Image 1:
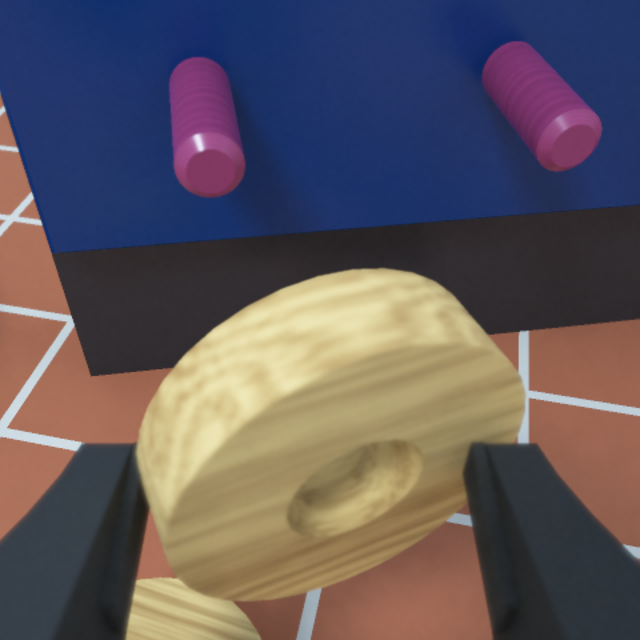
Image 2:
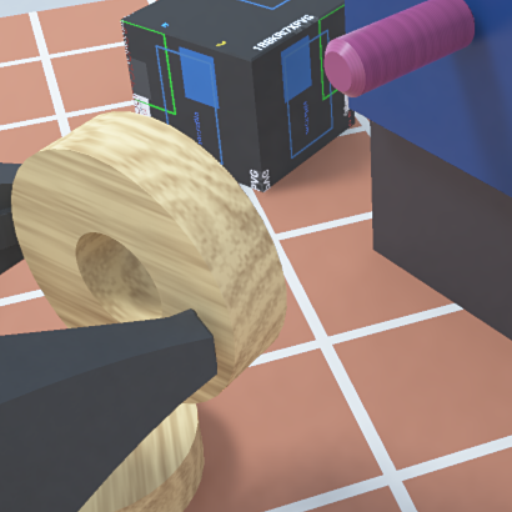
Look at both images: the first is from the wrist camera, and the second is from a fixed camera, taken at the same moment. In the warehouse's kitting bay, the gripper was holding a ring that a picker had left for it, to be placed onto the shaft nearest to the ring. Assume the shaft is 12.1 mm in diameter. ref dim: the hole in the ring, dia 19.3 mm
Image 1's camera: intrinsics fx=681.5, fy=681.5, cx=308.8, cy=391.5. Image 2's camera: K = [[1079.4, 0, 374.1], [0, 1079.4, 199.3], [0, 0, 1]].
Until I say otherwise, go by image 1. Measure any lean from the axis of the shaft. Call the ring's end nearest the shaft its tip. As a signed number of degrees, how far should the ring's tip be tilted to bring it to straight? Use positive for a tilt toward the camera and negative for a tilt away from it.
-2°
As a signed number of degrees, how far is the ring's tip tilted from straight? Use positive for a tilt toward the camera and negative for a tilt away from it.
+2°
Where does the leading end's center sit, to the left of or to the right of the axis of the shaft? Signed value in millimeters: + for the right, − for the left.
+9.1
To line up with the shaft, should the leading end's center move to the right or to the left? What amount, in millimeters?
left, 9.1 mm
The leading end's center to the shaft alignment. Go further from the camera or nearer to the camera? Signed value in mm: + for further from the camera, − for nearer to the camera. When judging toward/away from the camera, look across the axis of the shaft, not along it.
-12.4
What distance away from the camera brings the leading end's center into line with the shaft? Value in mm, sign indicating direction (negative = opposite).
-12.4
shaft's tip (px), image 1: [210, 171]
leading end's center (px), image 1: [314, 415]
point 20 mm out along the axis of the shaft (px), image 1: [219, 240]
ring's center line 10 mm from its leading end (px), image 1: [345, 470]
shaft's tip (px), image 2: [337, 71]
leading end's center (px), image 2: [173, 239]
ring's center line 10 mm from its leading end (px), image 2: [133, 270]
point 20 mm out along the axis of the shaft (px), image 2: [256, 107]
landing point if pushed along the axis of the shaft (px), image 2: [373, 141]
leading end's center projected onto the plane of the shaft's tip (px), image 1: [272, 224]
